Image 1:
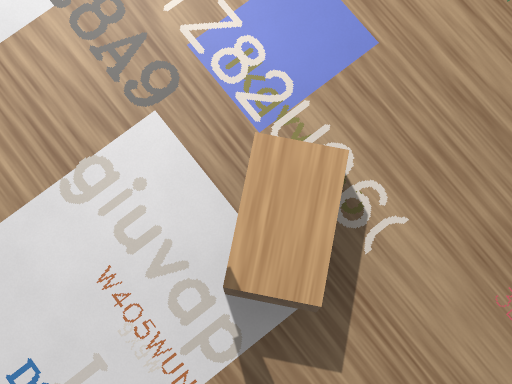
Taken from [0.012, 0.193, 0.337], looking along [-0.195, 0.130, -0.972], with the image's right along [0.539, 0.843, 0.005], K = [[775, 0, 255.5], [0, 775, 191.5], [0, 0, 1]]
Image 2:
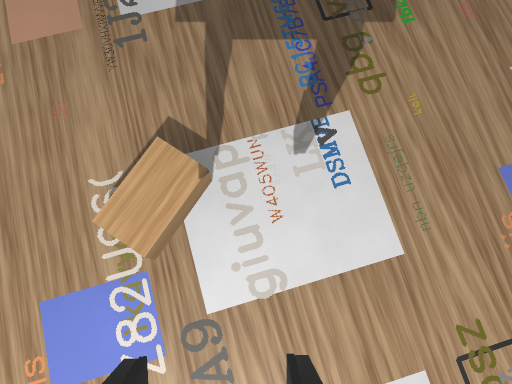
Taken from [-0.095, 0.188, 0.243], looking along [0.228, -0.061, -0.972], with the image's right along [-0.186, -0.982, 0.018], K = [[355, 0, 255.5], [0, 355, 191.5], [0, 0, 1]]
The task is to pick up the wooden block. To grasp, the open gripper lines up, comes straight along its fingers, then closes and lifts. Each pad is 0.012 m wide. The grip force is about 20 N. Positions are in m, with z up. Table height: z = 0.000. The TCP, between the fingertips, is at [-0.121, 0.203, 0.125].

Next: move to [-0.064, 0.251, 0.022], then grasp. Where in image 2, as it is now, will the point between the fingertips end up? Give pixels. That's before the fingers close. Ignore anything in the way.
[139, 245]

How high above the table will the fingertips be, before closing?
0.022 m

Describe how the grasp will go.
It slips out as the fingers close.
